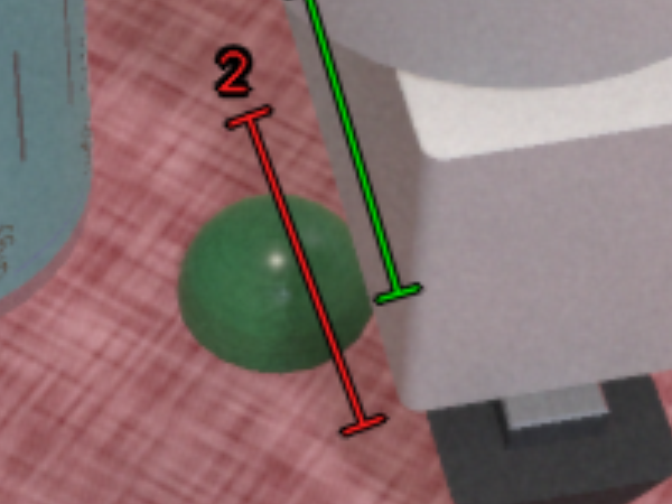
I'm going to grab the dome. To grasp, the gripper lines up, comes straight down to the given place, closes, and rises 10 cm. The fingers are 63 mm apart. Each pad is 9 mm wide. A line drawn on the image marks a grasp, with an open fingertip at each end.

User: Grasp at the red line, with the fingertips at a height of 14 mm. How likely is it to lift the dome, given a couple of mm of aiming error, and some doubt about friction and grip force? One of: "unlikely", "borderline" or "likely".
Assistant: unlikely
